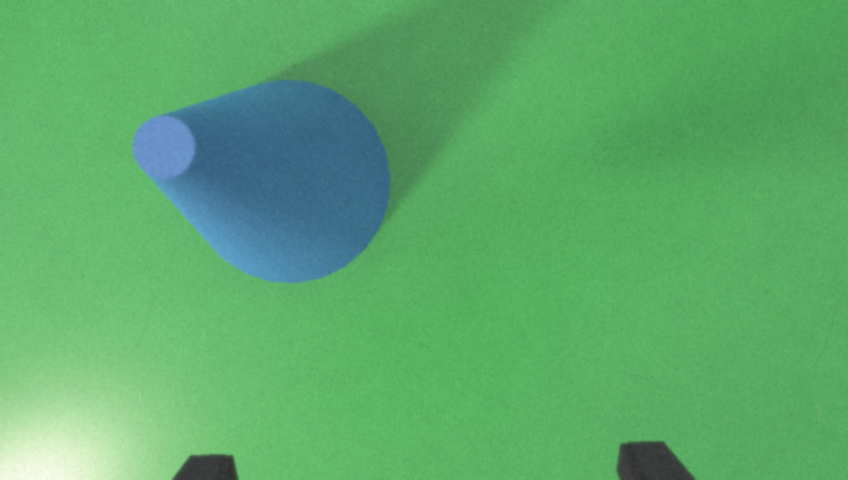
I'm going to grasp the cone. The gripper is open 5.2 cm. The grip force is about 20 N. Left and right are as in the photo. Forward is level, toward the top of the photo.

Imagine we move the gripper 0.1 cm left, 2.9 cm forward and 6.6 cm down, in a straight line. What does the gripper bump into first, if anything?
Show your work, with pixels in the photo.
Path of the gripper's tip: (427, 461) to (418, 236)
Height above the table: 8.0 cm to 1.4 cm
After 5.8 cm, a finger hits the cone at (272, 258).
Answer: The cone

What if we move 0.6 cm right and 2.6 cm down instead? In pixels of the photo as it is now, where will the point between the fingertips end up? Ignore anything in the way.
(462, 406)
